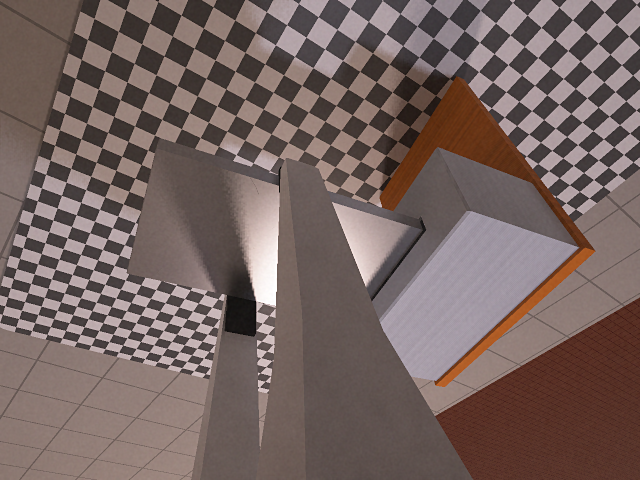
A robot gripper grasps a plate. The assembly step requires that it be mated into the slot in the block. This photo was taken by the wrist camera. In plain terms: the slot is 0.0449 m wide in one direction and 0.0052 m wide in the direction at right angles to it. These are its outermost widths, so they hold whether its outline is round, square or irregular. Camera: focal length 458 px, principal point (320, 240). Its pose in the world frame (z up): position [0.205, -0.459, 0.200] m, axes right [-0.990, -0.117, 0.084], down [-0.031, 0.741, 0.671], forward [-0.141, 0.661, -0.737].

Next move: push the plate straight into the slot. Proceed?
Yes. It's lined up and straight, so slide it straight in.
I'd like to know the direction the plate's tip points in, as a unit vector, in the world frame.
[-0.96, 0.30, 0.00]
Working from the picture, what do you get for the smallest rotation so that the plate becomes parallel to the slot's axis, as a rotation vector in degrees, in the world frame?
[0, 0, 0]
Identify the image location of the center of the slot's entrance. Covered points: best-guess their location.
(384, 274)
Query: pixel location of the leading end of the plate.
(384, 274)
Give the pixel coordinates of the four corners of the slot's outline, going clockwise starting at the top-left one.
(420, 218), (424, 230), (354, 322), (352, 311)
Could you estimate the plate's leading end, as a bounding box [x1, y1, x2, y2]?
[352, 219, 423, 322]
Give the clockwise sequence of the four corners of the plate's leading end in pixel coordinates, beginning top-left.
(419, 219), (423, 230), (354, 322), (352, 311)
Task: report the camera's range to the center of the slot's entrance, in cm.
14.8 cm
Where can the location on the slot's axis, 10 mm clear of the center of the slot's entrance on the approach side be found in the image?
(357, 267)
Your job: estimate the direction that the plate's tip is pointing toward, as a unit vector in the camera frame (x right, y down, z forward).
[0.91, 0.25, 0.33]
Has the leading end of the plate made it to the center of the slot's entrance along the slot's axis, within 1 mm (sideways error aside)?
Yes
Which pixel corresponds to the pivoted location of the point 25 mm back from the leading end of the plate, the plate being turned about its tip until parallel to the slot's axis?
(312, 256)
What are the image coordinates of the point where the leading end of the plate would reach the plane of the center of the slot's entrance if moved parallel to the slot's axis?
(384, 274)
